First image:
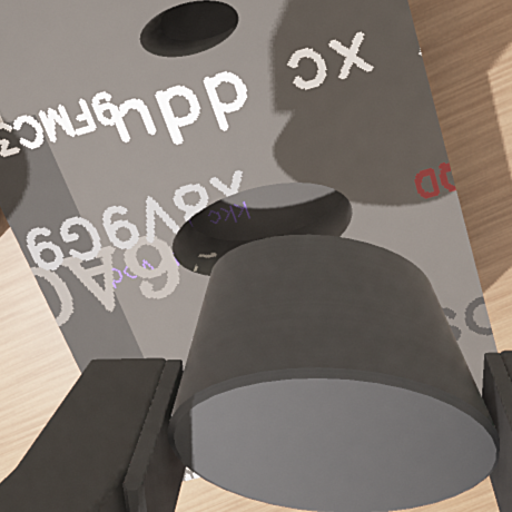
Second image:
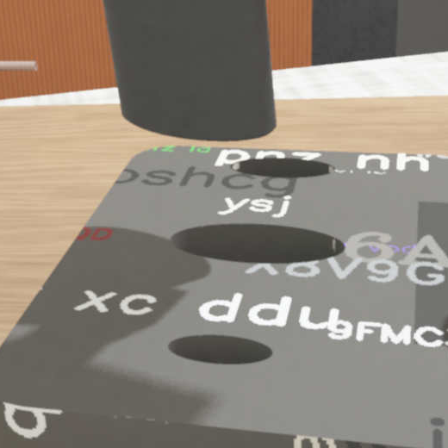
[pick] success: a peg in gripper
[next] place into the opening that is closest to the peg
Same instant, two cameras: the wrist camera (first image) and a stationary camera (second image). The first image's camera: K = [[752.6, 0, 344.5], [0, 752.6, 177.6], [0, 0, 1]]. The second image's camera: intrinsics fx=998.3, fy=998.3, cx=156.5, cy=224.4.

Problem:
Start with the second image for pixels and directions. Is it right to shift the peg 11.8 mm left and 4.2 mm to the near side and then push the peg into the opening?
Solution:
Not yet. That move goes the wrong way. Swing the peg's back end 4 deg right and 3 deg to the far side, pivoting on its leading end. Turn it 24 deg counterclockwise, as seen from its back end. Move the peg 11.8 mm right and 4.2 mm to the near side. Then slide it straight in.
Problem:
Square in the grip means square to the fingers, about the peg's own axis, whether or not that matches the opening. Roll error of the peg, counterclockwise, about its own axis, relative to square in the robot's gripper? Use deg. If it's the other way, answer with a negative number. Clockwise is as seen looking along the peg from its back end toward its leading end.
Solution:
-8
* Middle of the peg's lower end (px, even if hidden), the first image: (322, 285)
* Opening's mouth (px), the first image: (261, 231)
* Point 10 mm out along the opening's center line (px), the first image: (257, 252)
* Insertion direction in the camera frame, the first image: [-0.02, -0.34, 0.94]
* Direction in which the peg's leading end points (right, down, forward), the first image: [-0.07, -0.26, 0.96]
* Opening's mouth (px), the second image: (256, 242)
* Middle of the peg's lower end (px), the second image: (196, 121)
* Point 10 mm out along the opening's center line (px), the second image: (255, 200)
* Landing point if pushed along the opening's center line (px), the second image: (201, 235)
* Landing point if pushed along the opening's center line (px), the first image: (323, 222)
